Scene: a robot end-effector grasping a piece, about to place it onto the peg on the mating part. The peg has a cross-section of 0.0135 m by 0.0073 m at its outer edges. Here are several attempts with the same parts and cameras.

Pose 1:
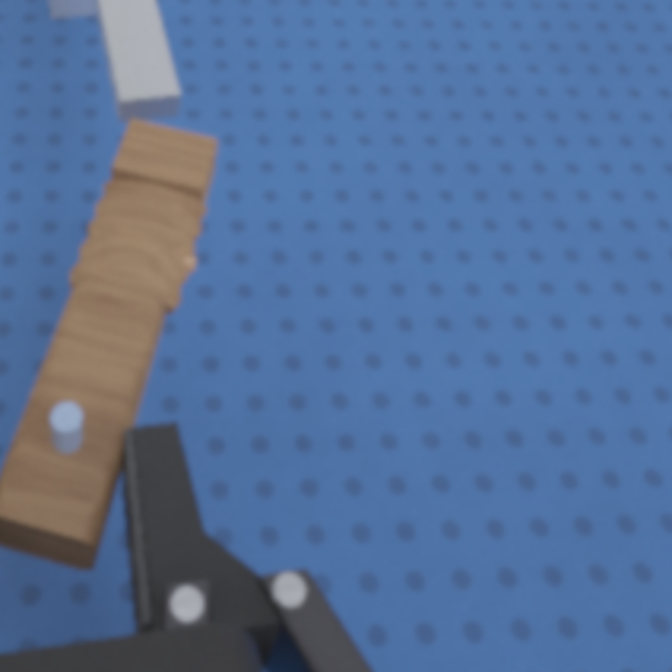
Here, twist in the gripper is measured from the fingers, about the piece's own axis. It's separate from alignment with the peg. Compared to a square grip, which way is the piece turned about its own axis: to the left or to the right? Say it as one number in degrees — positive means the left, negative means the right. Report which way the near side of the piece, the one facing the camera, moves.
0
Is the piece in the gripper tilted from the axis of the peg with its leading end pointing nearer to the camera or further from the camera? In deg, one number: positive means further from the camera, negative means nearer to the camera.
4
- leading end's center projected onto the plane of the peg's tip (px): (164, 111)
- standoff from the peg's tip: 10 mm

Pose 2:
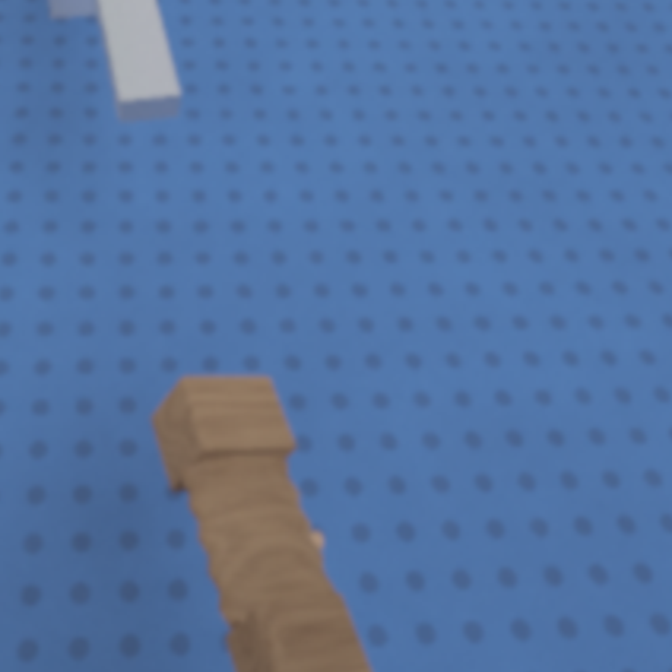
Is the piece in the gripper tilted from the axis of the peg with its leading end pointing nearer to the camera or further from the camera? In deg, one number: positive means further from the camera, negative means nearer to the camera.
0
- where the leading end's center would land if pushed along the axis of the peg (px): (147, 123)
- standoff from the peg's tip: 65 mm

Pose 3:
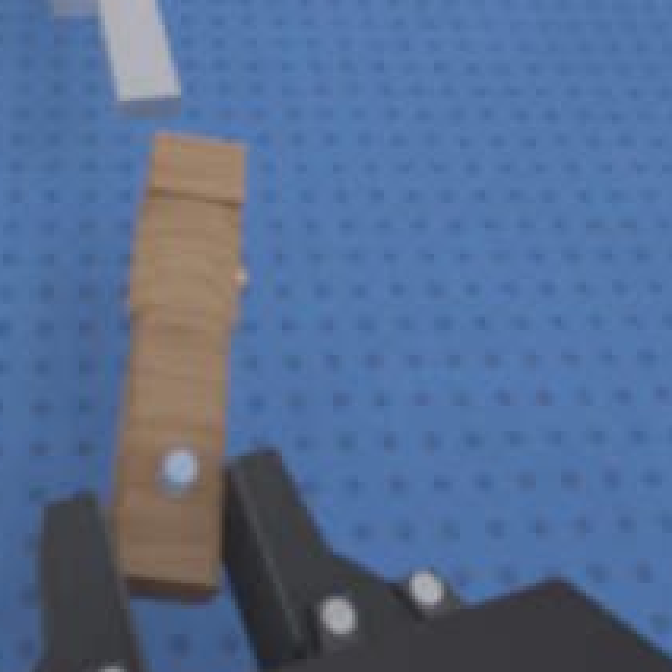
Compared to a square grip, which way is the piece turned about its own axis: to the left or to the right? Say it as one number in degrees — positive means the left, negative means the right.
2
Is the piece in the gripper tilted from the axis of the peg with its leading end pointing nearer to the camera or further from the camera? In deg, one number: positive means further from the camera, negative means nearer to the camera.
-2
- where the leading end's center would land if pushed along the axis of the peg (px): (182, 104)
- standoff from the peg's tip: 14 mm

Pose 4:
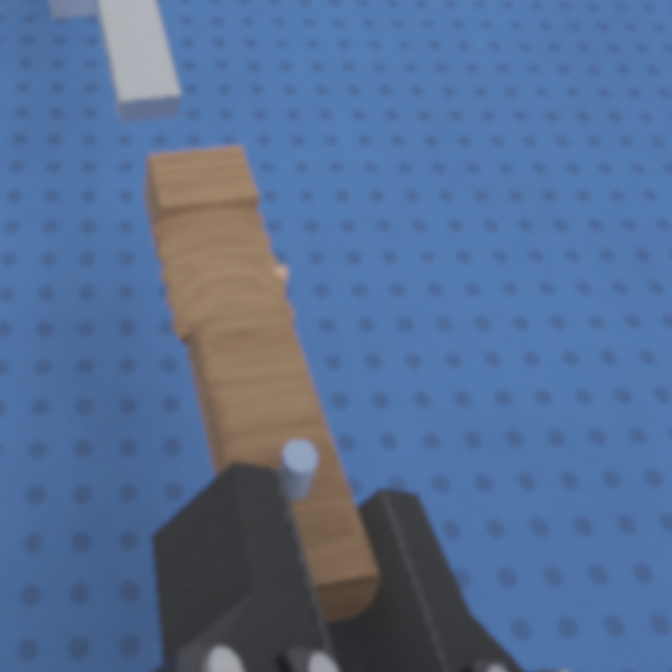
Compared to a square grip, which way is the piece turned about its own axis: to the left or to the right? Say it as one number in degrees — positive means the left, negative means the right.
31
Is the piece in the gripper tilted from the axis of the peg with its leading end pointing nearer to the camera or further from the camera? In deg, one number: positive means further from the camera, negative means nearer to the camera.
4
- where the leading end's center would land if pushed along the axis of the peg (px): (169, 83)
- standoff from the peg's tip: 24 mm

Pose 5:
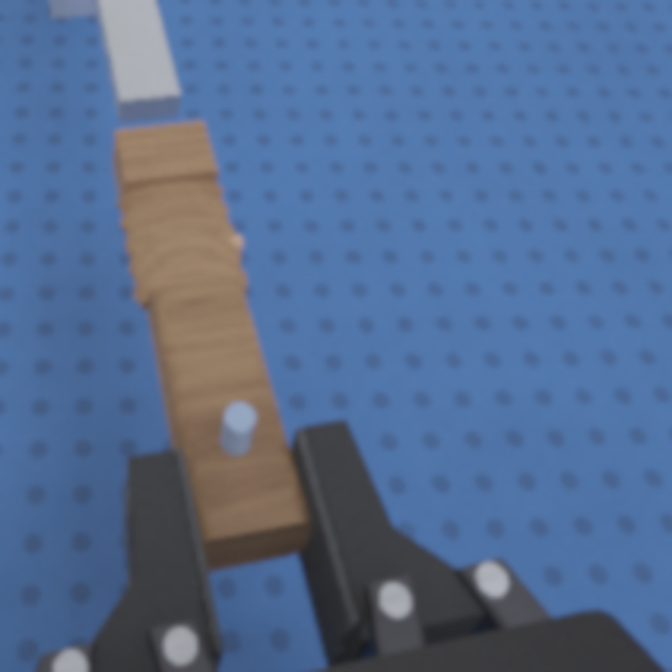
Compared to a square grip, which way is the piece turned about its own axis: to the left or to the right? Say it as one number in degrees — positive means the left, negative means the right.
0
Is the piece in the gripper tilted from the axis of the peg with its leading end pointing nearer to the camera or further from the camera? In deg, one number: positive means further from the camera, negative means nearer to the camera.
0
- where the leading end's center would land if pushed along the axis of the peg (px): (149, 108)
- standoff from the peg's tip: 10 mm
